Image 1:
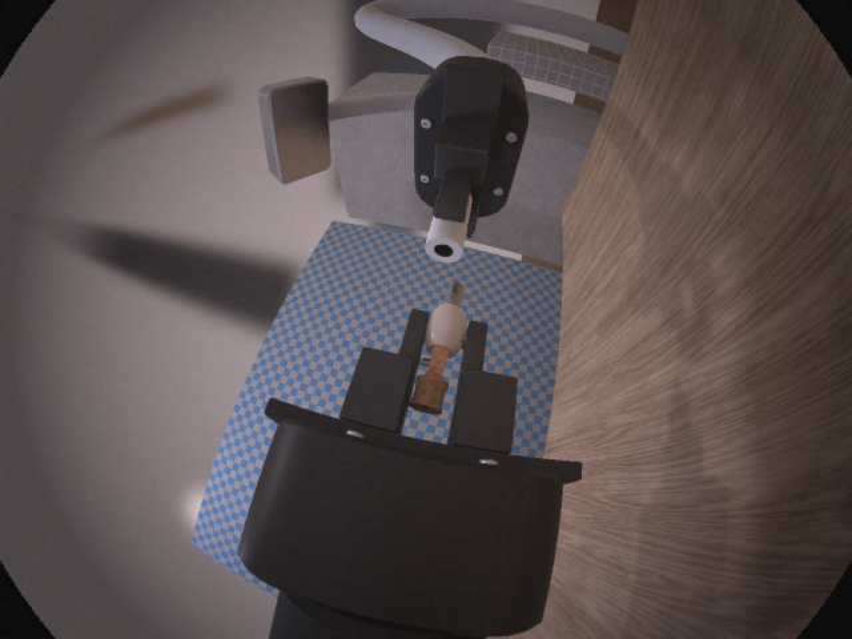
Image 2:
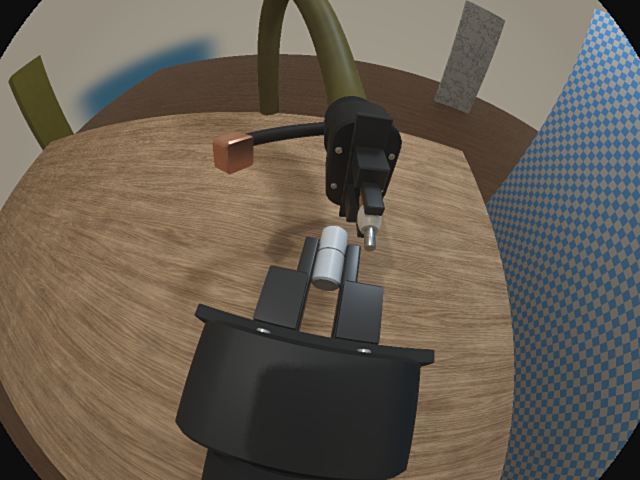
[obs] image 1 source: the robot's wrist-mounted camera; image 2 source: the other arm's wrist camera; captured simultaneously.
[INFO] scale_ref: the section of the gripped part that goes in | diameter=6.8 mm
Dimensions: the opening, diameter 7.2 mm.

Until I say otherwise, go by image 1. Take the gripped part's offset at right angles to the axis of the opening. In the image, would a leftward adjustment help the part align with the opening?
Yes

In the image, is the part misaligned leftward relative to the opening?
No

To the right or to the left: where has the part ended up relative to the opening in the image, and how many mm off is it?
To the right, 8.0 mm

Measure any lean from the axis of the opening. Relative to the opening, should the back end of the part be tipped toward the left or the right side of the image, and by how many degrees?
Toward the right side, 3 degrees

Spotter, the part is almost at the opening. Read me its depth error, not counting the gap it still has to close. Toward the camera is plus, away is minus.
-20.8 mm

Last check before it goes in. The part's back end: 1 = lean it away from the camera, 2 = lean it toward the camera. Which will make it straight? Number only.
1

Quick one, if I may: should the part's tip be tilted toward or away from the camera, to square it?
Toward

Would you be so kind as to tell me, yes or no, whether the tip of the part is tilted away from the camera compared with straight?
Yes
